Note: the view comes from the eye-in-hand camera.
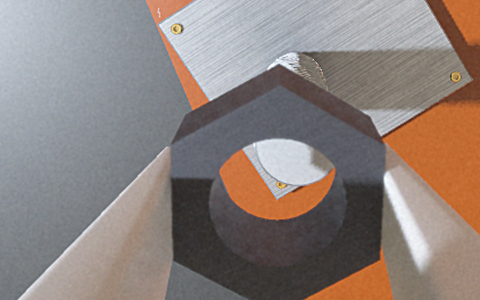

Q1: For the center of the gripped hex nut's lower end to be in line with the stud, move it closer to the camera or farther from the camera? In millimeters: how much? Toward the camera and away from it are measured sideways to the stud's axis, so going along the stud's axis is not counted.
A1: 5.2 mm farther
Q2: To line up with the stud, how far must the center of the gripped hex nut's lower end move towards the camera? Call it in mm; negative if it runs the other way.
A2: -5.2
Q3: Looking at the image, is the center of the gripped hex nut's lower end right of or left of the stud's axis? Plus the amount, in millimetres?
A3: 4.9 mm left
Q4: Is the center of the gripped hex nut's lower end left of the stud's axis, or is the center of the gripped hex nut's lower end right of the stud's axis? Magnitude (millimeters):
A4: 4.9 mm left
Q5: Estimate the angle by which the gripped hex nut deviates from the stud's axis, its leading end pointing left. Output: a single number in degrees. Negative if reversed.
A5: +1
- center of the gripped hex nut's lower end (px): (277, 165)
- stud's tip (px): (298, 145)
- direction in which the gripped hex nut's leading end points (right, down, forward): [-0.05, -0.21, 0.98]
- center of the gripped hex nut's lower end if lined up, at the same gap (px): (301, 188)
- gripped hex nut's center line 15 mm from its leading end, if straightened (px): (276, 191)
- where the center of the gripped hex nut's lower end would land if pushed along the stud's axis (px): (279, 126)
